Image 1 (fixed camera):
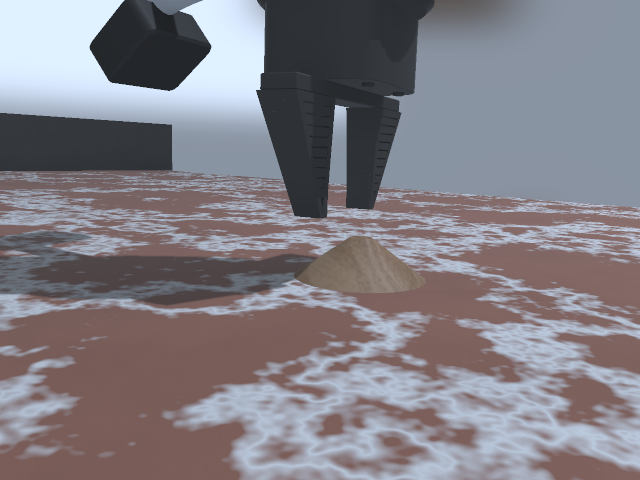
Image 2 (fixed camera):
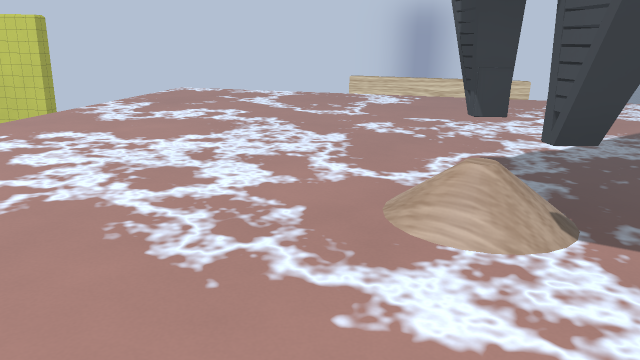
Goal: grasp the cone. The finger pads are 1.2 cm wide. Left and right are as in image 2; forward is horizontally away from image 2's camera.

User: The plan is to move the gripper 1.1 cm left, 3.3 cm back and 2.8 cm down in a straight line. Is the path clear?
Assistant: No
